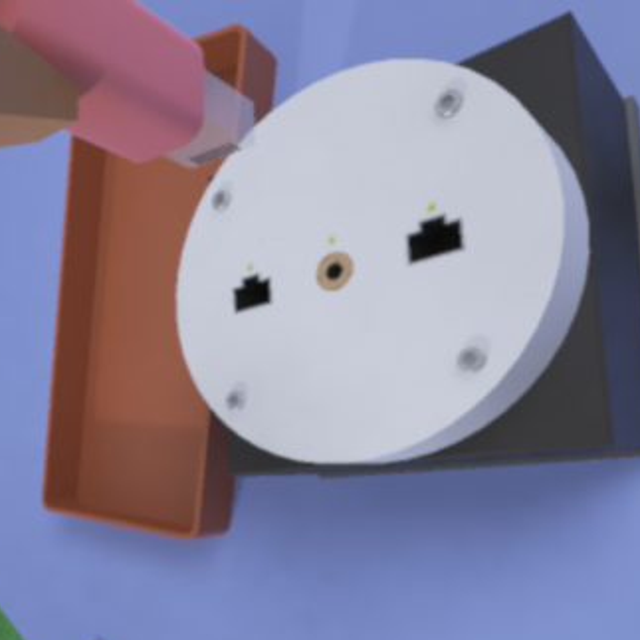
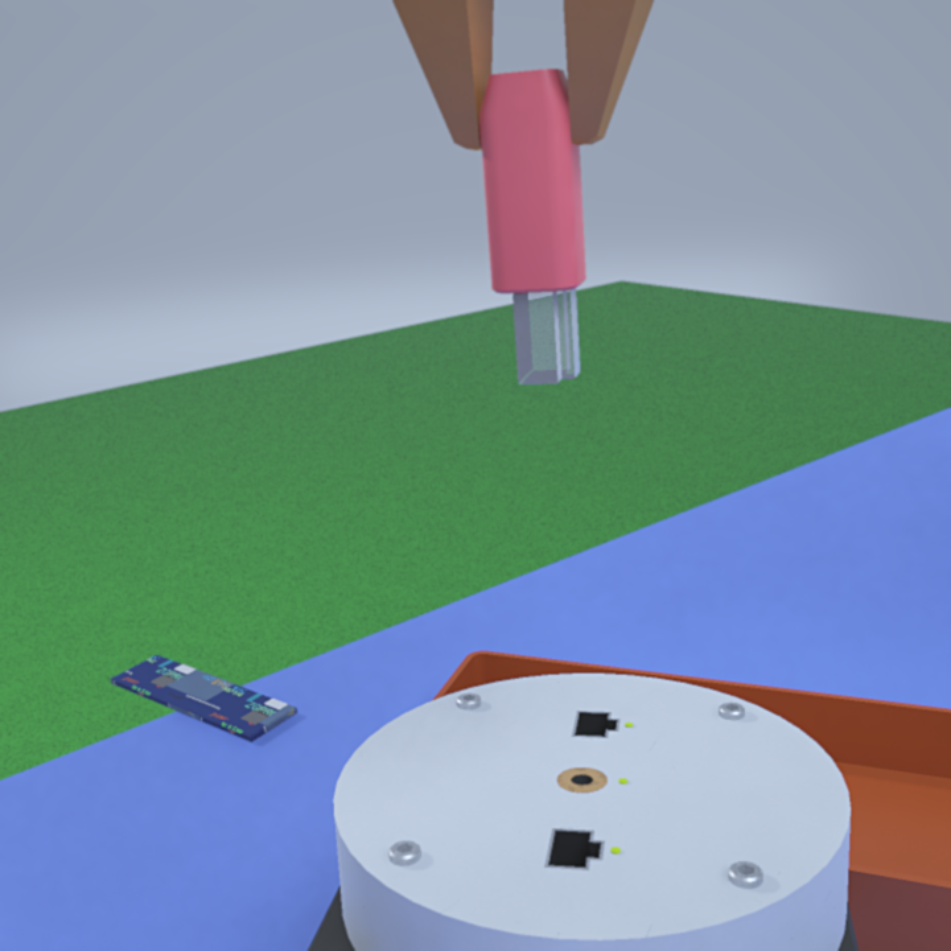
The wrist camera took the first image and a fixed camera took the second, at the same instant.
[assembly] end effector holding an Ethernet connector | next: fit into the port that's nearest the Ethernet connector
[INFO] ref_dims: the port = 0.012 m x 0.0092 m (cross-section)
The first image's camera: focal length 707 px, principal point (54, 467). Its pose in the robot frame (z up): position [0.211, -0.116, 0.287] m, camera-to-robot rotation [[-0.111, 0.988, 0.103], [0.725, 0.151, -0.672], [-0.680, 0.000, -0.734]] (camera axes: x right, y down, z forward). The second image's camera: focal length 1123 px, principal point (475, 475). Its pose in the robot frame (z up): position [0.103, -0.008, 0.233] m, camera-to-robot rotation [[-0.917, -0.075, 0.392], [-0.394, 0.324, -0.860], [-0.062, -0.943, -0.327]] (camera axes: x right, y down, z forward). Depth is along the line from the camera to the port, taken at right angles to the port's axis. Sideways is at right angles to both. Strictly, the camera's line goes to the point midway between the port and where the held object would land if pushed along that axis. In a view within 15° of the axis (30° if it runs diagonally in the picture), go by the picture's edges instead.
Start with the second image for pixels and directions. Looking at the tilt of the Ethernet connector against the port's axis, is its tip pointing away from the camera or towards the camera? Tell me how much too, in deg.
3° away
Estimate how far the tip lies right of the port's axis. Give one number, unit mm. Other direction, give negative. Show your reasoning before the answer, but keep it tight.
Tip at (545, 376), port at (570, 848)
Gap along the axis ≈ 89.0 mm
Pushed straight in, it lands at (560, 848)
Its miss has a component of 9.9 px left
Scale that way ≈ 5.37 px/mm
Offset = 9.9 / 5.37 = 1.8 mm
Final answer: -1.8
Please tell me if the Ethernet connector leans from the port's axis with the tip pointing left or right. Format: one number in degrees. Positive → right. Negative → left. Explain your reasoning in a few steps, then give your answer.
Tip at (545, 376)
30 mm back along its center line: (534, 193)
If it were straight, that would be at (539, 192)
The difference has a component of 5.2 px left
At about 6.24 px/mm, that's 5.2 / 6.24 = 0.8 mm
Its back end leans asin(0.8 / 30) = 2° that way, so its tip points right
Final answer: 2
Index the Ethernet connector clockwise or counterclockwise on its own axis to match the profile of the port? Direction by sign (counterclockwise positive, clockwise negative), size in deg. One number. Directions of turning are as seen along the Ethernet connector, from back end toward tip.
4
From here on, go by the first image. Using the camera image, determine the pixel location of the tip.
(221, 137)
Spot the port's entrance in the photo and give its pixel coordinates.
(434, 242)
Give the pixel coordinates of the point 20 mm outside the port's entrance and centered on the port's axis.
(400, 223)
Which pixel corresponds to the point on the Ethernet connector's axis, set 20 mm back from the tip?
(144, 93)
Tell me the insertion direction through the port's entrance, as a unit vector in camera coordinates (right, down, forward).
[0.74, -0.01, 0.67]
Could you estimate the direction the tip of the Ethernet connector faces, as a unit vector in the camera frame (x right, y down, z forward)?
[0.71, -0.03, 0.71]
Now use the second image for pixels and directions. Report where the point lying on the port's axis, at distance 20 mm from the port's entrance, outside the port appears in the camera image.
(567, 751)
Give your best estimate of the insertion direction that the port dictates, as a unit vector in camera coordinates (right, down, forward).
[0.05, 0.97, 0.24]
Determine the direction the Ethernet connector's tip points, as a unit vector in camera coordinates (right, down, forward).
[0.08, 0.96, 0.28]
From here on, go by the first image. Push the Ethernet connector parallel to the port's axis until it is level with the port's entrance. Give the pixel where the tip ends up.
(435, 249)
